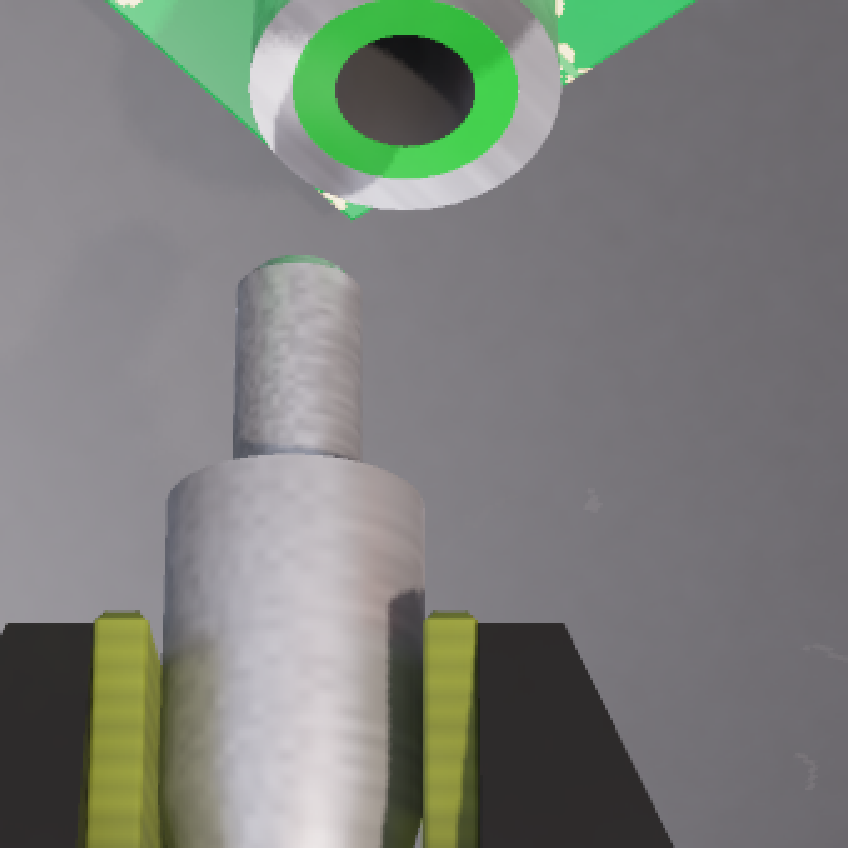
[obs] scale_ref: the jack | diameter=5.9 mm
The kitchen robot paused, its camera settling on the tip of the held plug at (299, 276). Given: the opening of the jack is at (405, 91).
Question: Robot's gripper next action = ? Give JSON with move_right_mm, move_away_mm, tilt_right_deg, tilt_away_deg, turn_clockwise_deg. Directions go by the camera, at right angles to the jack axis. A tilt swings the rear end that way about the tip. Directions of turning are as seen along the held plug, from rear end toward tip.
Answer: {"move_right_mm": 4.4, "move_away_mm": -7.5, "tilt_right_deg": 0, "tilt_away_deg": -18, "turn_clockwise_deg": 0}
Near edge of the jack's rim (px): (407, 33)
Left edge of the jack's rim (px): (335, 89)
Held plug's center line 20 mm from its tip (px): (292, 708)
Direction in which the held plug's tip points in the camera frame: [0.00, -0.95, 0.31]
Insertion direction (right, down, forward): [0.00, -0.81, 0.58]
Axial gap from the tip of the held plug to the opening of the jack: 3 mm
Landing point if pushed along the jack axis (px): (301, 223)
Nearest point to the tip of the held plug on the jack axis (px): (405, 144)
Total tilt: 18.0 deg
